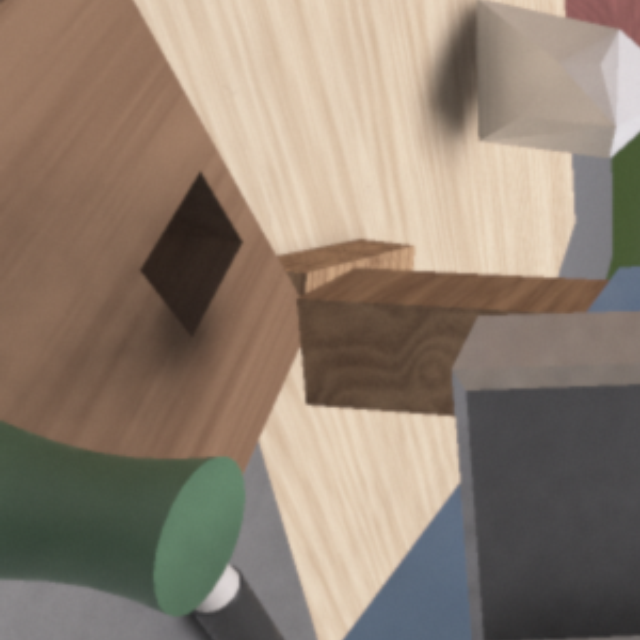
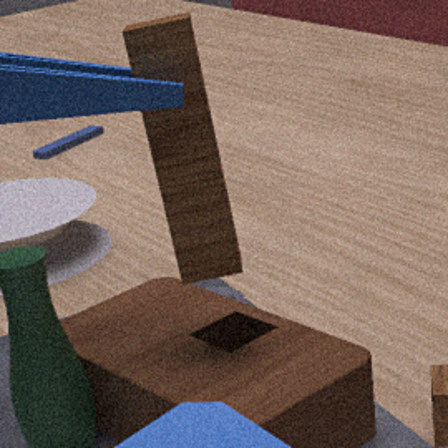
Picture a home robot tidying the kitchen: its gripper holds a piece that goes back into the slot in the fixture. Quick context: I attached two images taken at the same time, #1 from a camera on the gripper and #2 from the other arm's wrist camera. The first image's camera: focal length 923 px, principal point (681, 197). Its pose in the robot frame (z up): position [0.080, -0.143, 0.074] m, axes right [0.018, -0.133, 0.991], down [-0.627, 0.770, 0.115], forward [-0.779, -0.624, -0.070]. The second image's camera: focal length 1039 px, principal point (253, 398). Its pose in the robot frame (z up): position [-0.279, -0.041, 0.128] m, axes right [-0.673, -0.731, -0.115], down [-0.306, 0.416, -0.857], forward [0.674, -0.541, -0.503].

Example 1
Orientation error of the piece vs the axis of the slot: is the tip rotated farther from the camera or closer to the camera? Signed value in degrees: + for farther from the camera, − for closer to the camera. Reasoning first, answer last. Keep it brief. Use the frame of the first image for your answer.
If it were straight, the piece would be seen about 67° from end-on
It's seen about 60° from end-on
Its back end leans 67 - 60 = 7° closer to the camera, so its tip points farther from the camera
Answer: 7
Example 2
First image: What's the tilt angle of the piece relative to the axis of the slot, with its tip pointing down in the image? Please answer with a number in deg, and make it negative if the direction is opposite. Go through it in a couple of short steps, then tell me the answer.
Tip at (331, 333)
20 mm back along its center line: (445, 340)
If it were straight, that would be at (448, 348)
The difference has a component of 8.0 px up in the image
At about 6.25 px/mm, that's 8.0 / 6.25 = 1.3 mm
Its back end leans asin(1.3 / 20) = 4° that way, so its tip points down in the image
Answer: 4
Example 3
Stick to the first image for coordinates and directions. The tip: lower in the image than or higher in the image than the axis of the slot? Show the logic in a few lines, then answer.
Tip at (331, 333), slot at (196, 254)
Gap along the axis ≈ 25.4 mm
Pushed straight in, it lands at (184, 314)
Its miss has a component of 60.6 px down in the image
Scale that way ≈ 6.04 px/mm
Offset = 60.6 / 6.04 = 10.0 mm
Answer: Lower
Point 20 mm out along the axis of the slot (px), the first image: (310, 269)
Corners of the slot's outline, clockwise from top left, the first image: (200, 170), (243, 242), (192, 337), (139, 270)
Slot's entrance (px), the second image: (233, 331)
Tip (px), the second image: (212, 269)
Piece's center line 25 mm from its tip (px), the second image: (193, 186)
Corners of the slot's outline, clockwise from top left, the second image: (187, 334), (235, 310), (278, 327), (230, 352)
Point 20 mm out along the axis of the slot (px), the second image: (225, 272)
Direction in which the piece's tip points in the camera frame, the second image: [0.19, 0.89, 0.41]
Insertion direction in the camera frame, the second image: [0.11, 0.86, 0.50]
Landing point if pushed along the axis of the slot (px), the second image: (223, 346)
